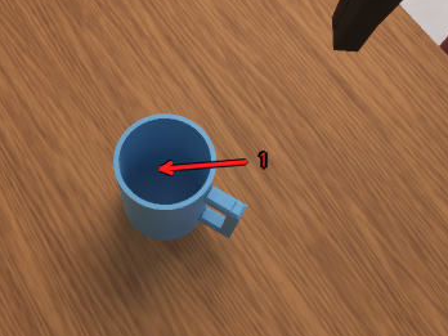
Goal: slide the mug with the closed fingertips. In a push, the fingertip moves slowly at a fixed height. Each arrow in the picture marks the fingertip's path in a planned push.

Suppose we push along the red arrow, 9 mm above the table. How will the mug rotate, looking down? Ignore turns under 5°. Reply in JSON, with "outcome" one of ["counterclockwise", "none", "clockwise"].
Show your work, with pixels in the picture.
The push goes from [245, 161] to [161, 168].
In the picture, it goes mostly left.
The center of mass is at [172, 188]. Projected to the push's height, it's at [171, 200].
The push's line passes above the center of mass.
Pushing left, above the center of mass, turns it counterclockwise.
Answer: {"outcome": "counterclockwise"}
